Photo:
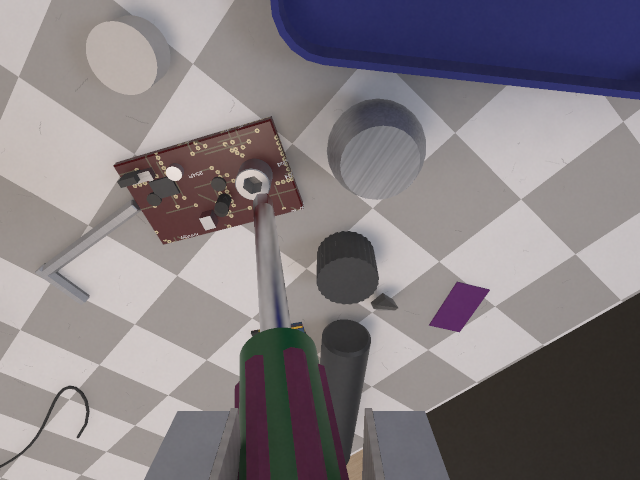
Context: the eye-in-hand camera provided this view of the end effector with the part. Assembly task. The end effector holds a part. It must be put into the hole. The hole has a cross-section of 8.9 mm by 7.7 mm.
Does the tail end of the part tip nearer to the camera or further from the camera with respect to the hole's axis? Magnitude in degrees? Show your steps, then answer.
Tip at [262, 200]
50 mm back along its center line: [269, 272]
If it were straight, that would be at [244, 280]
The difference has a component of 12.4 px nearer to the camera
At about 2.47 px/mm, that's 12.4 / 2.47 = 5.0 mm
Its tail end leans asin(5.0 / 50) = 6° that way, so its tip points further from the camera
=> nearer, 6°
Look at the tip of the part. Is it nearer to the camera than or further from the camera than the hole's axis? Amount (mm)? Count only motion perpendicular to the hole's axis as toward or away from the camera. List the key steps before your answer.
Tip at [262, 200], hole at [252, 185]
Gap along the axis ≈ 9.5 mm
Pushed straight in, it lands at [265, 189]
Its miss has a component of 1.0 px further from the camera
Scale that way ≈ 2.05 px/mm
Offset = 1.0 / 2.05 = 0.5 mm
=> further, 0.5 mm
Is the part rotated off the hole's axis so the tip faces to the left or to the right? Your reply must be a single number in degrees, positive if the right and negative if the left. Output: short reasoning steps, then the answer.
Tip at [262, 200]
50 mm back along its center line: [269, 272]
If it were straight, that would be at [244, 280]
The difference has a component of 22.6 px to the right
At about 3.25 px/mm, that's 22.6 / 3.25 = 7.0 mm
Its tail end leans asin(7.0 / 50) = 8° that way, so its tip points to the left
=> -8
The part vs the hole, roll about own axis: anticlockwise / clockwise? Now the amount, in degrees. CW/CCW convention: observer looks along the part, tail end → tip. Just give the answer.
clockwise, 16°
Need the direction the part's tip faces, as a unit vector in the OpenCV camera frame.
[-0.16, -0.52, 0.84]
